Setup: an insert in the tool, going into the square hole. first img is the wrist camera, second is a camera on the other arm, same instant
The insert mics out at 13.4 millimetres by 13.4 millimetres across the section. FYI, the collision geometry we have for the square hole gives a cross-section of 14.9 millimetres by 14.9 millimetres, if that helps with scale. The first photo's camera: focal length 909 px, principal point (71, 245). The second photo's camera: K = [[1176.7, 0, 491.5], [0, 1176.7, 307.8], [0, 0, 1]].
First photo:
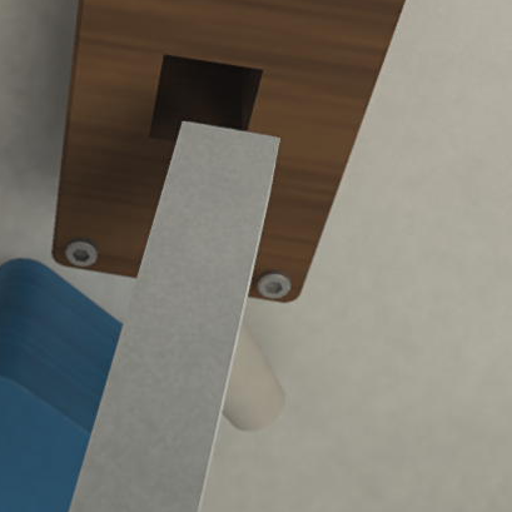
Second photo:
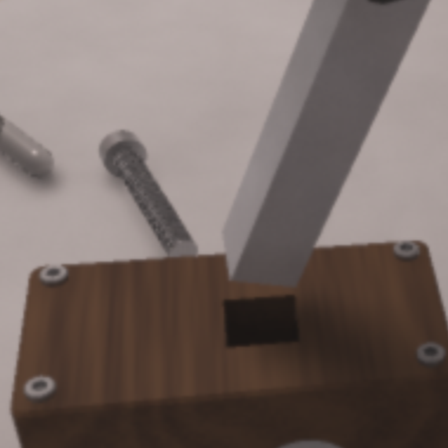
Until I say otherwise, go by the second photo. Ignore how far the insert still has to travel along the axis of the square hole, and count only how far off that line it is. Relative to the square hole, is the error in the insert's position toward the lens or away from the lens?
Away from the lens

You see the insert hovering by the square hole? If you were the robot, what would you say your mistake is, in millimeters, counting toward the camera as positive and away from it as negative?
-4.0 mm

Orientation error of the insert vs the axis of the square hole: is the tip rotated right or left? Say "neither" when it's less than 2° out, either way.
left

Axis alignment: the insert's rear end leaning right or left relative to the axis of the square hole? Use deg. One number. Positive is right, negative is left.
20

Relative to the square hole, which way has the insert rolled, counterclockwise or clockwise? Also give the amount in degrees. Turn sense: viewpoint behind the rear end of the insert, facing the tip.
counterclockwise, 6°

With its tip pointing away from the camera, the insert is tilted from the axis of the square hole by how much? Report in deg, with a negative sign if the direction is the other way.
7
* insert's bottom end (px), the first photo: (228, 154)
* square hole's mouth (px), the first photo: (203, 104)
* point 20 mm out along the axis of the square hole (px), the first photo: (199, 180)
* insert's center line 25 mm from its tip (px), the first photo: (190, 304)
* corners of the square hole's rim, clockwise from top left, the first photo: (163, 54), (263, 69), (241, 152), (148, 137)
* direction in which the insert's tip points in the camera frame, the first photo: [0.28, -0.83, 0.48]
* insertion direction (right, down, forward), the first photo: [0.14, -0.63, 0.76]
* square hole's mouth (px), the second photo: (261, 320)
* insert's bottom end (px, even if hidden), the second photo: (257, 262)
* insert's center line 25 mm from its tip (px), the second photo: (296, 172)
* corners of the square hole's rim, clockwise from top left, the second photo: (223, 300), (295, 294), (300, 341), (225, 348)
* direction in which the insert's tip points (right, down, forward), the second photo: [-0.42, 0.65, 0.63]
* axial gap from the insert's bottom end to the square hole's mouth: 12.2 mm
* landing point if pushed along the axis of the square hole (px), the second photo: (261, 307)
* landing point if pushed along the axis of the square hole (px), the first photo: (229, 110)

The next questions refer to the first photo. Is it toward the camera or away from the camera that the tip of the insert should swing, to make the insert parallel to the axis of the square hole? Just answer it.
away
